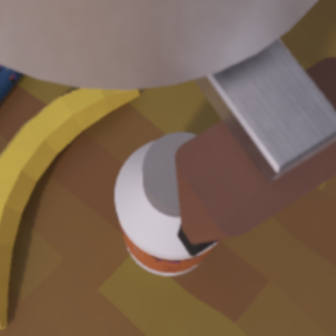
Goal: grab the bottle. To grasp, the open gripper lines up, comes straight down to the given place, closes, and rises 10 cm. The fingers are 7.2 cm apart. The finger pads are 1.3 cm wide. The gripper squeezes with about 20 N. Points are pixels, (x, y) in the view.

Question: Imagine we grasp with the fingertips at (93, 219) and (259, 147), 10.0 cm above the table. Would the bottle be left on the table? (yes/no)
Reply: no
